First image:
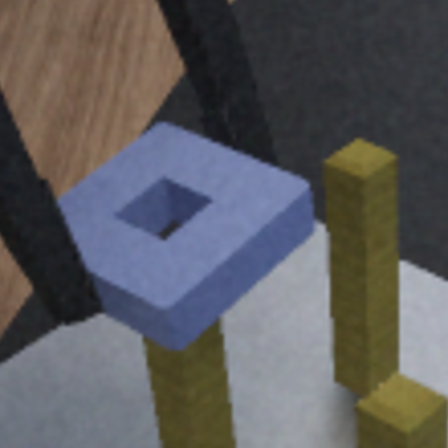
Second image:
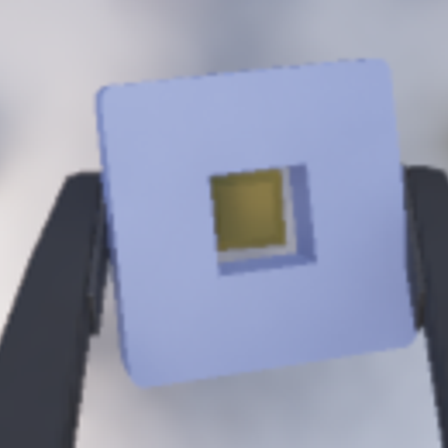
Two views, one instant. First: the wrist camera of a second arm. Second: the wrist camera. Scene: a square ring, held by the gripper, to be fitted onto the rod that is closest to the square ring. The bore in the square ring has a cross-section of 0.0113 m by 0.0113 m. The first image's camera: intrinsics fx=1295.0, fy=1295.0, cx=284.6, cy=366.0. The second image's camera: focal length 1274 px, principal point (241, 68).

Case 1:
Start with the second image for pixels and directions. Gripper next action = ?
Swing the square ring's rear end 7° left, pivoting on its leading end. Then push it straight on.
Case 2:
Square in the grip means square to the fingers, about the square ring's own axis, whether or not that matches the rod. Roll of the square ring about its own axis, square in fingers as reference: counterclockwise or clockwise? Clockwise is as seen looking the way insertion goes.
Counterclockwise
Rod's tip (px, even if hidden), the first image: (173, 273)
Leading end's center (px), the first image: (175, 252)
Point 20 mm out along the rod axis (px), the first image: (158, 166)
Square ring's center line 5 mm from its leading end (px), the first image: (168, 228)
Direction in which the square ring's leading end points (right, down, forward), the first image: [0.14, 0.69, 0.71]
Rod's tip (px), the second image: (246, 211)
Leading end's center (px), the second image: (246, 211)
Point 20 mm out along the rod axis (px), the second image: (263, 233)
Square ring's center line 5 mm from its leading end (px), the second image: (255, 215)
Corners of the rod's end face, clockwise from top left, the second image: (217, 186), (271, 182), (275, 236), (221, 241)
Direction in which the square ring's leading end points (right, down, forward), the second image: [-0.20, 0.01, 0.98]
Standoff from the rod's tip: 4.3 mm
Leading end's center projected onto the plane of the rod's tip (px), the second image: (243, 207)
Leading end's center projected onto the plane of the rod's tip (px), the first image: (178, 274)
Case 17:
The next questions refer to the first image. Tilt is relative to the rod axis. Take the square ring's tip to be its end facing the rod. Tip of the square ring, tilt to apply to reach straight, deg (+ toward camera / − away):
5°
